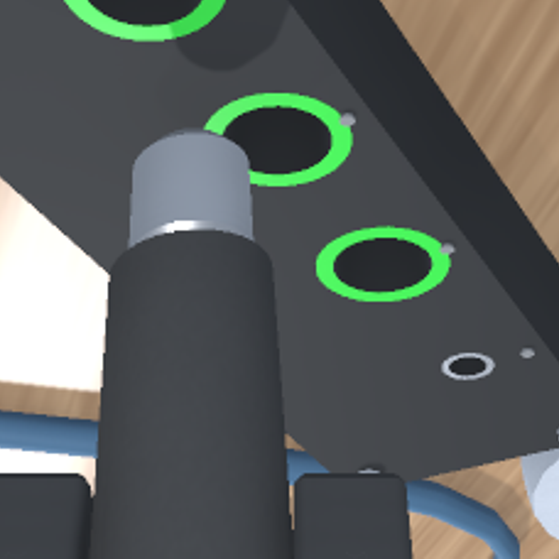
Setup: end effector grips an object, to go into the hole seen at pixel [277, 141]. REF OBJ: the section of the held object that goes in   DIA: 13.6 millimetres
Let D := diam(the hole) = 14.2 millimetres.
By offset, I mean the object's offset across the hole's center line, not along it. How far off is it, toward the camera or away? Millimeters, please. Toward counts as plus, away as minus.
+5.6 mm

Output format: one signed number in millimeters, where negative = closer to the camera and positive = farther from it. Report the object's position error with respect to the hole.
-5.6

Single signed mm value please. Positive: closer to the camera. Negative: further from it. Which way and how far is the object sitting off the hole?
5.6

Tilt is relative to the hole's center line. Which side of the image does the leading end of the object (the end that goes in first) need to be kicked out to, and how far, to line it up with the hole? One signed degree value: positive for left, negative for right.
-5°

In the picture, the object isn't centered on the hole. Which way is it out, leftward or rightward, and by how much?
Leftward, 10.5 mm

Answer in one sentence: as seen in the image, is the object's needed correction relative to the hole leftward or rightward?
Its needed correction is rightward.

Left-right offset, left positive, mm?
10.5 mm
